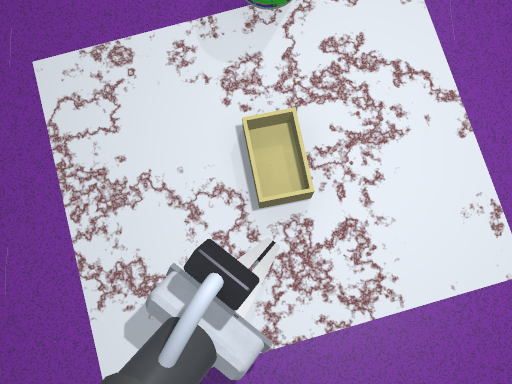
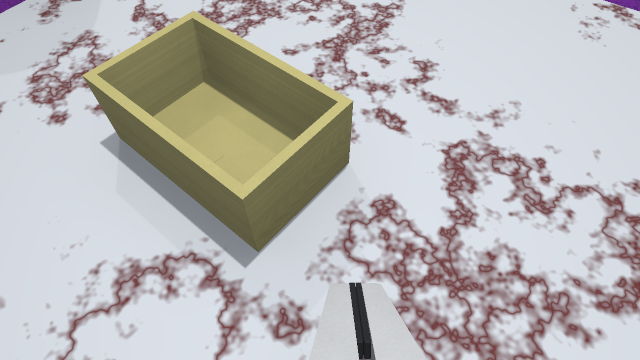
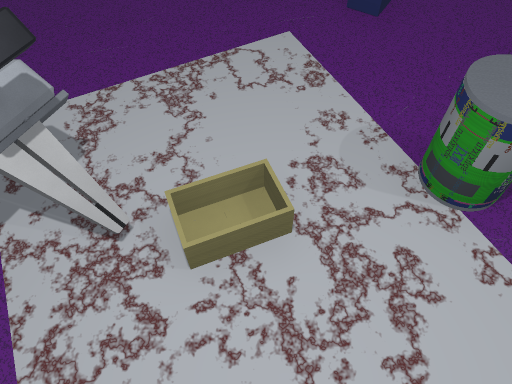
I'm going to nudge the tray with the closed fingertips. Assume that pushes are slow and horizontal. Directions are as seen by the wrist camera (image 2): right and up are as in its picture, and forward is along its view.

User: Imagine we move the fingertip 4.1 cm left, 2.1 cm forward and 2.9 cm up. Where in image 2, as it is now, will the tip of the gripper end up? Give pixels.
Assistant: (240, 197)

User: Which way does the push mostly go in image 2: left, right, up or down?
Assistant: left

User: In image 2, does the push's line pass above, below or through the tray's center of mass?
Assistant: Below it

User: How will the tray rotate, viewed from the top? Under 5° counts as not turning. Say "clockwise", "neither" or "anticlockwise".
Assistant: clockwise

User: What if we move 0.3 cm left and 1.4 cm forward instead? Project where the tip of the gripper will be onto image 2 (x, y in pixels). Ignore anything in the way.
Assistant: (344, 279)

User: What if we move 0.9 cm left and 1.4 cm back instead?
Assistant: (326, 301)

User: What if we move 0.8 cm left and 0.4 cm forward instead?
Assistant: (331, 286)

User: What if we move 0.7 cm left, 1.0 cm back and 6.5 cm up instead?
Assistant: (334, 82)

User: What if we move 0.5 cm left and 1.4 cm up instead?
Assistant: (339, 247)
